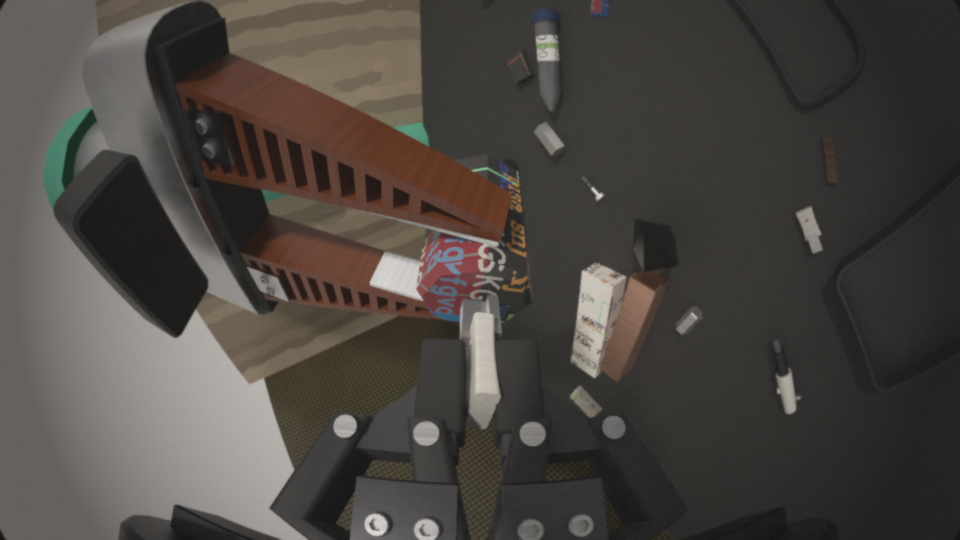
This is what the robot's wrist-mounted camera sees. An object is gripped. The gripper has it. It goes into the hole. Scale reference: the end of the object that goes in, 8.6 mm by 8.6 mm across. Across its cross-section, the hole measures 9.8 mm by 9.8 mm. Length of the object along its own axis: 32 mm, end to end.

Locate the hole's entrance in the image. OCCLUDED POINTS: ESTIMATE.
(481, 304)

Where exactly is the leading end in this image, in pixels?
(478, 305)

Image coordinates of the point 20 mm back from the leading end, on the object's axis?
(479, 366)

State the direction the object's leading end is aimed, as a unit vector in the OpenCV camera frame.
[-0.02, -0.58, 0.81]

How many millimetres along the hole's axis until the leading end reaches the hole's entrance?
2.9 mm

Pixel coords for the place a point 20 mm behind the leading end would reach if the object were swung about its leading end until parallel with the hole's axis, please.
(476, 379)

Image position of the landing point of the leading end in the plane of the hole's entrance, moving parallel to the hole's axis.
(478, 296)

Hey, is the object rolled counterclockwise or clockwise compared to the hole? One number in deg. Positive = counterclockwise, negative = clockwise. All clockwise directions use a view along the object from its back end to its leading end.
-1.0

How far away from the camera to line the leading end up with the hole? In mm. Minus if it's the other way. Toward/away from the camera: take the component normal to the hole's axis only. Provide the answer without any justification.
4.3

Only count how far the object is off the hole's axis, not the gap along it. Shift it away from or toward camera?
Away

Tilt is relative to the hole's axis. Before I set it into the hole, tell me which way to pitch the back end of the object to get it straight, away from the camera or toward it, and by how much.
Away from the camera by 16.4°

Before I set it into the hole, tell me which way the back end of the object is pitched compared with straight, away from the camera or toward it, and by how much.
Toward the camera by 16.4°
